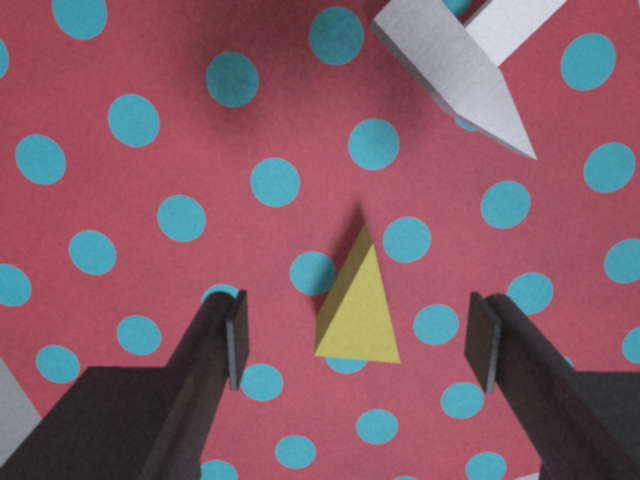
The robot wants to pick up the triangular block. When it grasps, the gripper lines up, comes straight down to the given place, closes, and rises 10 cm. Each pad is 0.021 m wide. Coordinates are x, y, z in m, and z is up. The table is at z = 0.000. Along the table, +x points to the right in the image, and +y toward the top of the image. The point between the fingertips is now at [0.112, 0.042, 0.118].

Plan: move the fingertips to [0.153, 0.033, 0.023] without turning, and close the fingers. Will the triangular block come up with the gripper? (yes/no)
no

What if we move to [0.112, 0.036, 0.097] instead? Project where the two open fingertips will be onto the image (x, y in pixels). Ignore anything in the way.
[259, 307] and [446, 309]

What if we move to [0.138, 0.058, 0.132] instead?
[338, 289] and [589, 291]

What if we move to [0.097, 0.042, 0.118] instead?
[201, 321] and [418, 323]

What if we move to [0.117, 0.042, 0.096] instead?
[275, 291] and [465, 293]
